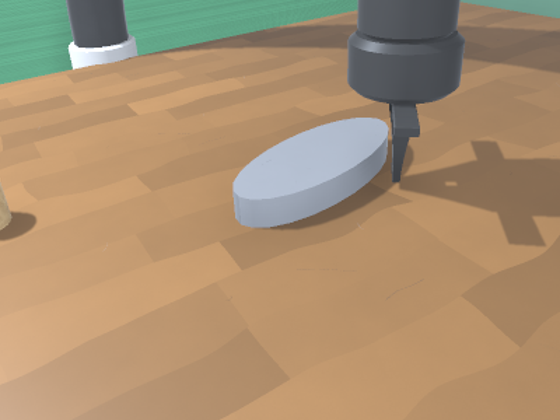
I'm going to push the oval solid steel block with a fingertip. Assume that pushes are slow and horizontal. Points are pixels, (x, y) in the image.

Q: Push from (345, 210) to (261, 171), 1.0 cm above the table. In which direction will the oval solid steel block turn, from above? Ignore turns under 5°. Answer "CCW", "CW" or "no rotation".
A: CW
